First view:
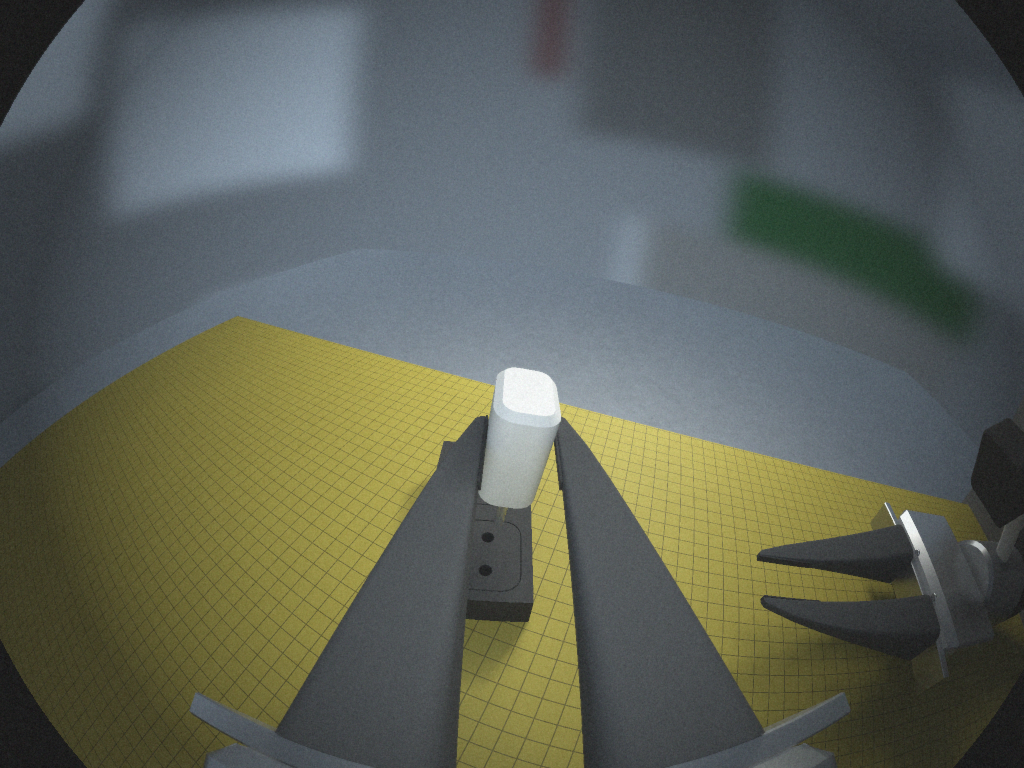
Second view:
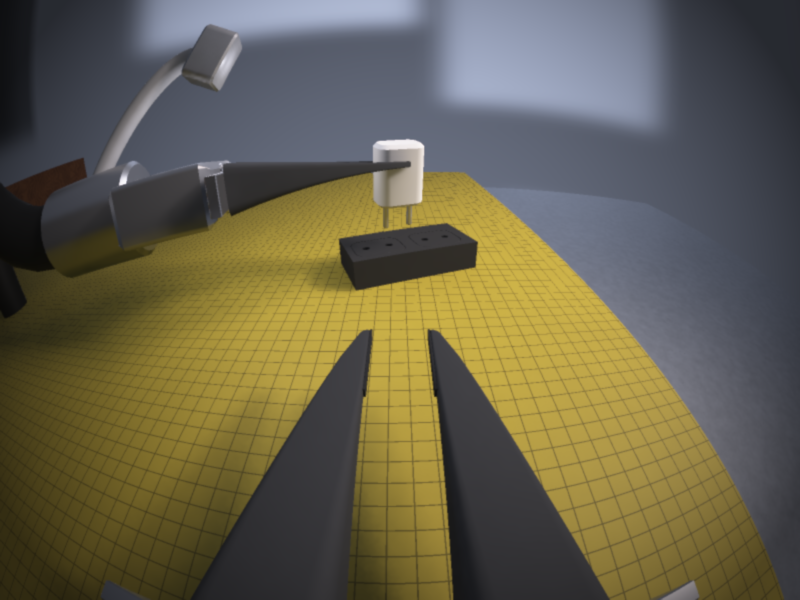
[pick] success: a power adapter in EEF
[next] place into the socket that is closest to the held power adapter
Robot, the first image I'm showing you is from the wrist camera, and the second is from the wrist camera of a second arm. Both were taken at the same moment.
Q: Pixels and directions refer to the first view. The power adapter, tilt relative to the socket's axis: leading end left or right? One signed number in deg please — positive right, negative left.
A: -7
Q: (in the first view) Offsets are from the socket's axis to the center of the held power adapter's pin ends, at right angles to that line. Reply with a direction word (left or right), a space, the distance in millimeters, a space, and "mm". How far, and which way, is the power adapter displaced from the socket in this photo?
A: right 5.0 mm
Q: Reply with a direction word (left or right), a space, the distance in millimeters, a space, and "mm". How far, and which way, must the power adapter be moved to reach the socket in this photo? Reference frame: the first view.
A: left 5.0 mm
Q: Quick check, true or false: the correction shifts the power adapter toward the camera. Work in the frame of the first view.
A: True
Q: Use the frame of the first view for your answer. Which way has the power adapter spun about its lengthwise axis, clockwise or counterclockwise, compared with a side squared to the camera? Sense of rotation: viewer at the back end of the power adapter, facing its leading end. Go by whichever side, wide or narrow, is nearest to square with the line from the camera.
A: counterclockwise
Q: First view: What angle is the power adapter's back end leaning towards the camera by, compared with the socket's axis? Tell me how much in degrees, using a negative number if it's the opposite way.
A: 1
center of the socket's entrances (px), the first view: (486,553)
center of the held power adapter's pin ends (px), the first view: (499,507)
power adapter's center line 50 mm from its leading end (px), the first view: (520,424)
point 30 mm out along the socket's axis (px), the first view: (487,514)
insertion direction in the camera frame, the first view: [-0.08, 0.86, 0.51]
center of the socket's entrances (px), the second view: (377,246)
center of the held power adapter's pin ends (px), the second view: (397,225)
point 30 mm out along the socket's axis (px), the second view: (375,210)
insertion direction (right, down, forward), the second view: [0.02, 0.86, 0.52]
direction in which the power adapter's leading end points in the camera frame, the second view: [-0.02, 0.79, 0.61]
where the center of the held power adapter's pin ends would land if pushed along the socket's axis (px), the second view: (397,245)
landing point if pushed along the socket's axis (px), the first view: (497,528)
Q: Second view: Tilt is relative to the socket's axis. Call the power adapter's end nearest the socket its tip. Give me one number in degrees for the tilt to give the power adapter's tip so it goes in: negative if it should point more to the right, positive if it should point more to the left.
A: -2°
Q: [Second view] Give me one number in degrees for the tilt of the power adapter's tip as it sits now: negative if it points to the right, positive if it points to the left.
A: +2°
